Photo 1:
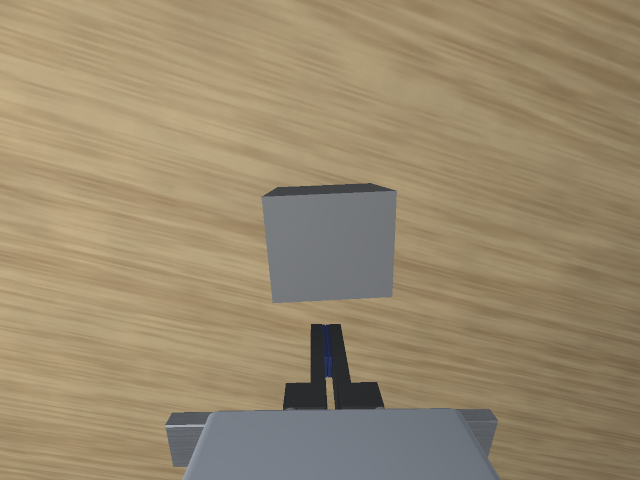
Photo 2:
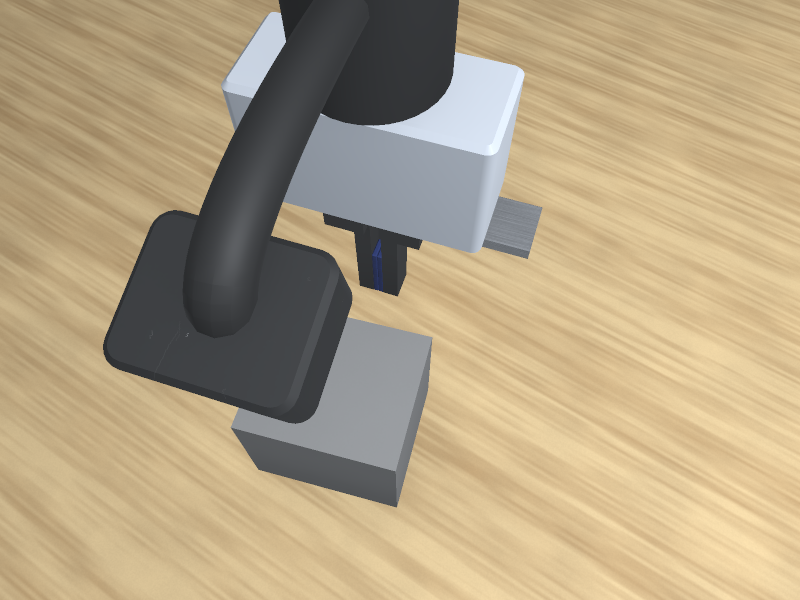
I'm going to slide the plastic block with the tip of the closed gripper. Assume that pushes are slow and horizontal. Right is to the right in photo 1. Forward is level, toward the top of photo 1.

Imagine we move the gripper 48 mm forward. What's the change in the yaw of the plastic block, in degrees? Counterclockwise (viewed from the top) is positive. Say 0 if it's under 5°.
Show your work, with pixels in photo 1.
The push goes from (325, 332) to (326, 264).
In photo 1, it goes mostly up.
The center of mass is at (327, 235). Projected to the push's height, it's at (330, 246).
The push's line passes through the center of mass.
Pushing up, through the center of mass, slides it with almost no turn.
Answer: 0
